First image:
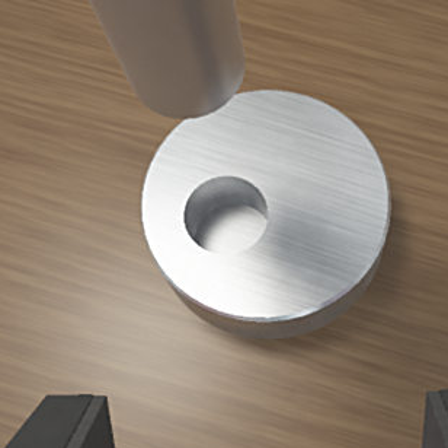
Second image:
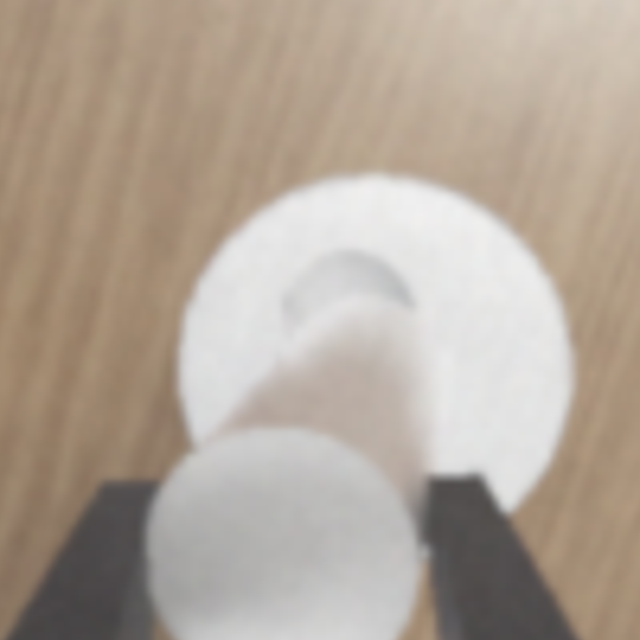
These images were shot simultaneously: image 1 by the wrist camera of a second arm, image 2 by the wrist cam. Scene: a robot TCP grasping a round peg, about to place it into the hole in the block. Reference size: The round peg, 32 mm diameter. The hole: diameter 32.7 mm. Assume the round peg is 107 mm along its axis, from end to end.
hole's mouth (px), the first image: (225, 214)
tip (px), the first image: (186, 64)
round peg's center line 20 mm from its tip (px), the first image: (169, 14)
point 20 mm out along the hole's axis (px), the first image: (217, 190)
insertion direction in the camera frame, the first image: [0.01, 0.23, 0.97]
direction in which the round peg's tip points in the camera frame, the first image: [0.01, 0.17, 0.98]
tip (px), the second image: (367, 381)
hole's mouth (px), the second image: (348, 316)
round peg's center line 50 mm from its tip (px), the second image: (337, 444)
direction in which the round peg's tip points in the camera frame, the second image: [0.11, -0.24, 0.97]
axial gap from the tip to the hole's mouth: 78 mm
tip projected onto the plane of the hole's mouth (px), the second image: (377, 317)
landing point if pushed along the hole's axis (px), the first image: (225, 197)
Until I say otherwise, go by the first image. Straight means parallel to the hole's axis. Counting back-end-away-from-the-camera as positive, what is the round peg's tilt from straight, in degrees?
-3 degrees
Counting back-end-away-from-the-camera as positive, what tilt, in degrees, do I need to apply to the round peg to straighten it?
3 degrees
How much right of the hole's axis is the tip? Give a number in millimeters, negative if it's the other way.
2
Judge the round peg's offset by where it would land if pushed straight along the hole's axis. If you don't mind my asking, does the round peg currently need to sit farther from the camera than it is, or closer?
closer
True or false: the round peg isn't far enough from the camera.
False
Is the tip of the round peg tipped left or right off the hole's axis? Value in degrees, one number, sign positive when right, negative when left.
1
